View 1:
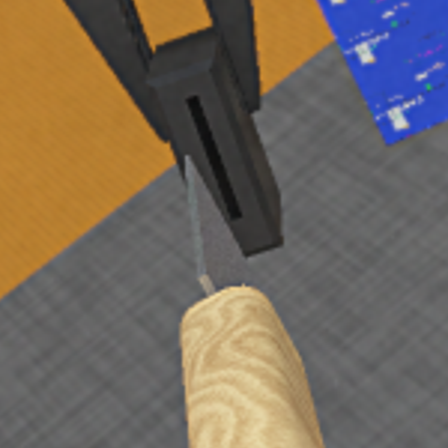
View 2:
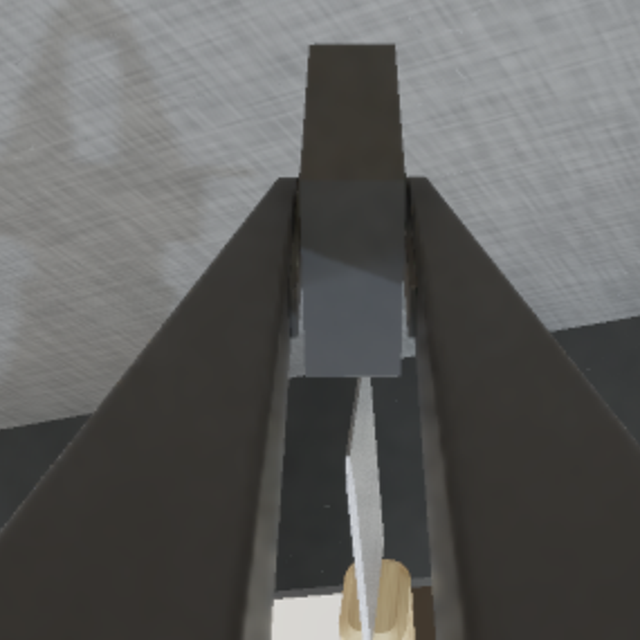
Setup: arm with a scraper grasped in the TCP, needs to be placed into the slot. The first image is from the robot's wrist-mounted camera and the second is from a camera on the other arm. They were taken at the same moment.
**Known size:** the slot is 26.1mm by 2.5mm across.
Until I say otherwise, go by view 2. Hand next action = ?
Swing the scraper's rear end 4 deg left and 3 deg to the near side, pivoting on its tip. Roll it 7 deg clockwise, as seen from its rear end. Shift the scraper 4 mm to the near side. Then slide it straight in.
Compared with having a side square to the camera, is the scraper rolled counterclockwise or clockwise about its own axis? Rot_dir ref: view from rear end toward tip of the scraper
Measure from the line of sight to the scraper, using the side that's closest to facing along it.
Counterclockwise
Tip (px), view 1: (219, 214)
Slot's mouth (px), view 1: (214, 159)
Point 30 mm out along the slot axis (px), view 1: (210, 204)
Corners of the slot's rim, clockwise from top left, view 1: (185, 98), (197, 94), (243, 217), (231, 221)
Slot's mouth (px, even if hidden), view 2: (355, 304)
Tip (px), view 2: (356, 399)
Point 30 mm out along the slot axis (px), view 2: (355, 436)
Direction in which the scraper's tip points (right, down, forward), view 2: [-0.07, -0.84, -0.53]
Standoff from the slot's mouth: 25 mm
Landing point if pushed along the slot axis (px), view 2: (356, 289)
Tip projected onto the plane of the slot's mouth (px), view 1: (221, 175)
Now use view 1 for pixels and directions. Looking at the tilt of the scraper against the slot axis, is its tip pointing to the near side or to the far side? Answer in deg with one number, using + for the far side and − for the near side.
-1
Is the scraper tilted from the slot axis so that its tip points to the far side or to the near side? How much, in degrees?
Near side, 1 deg
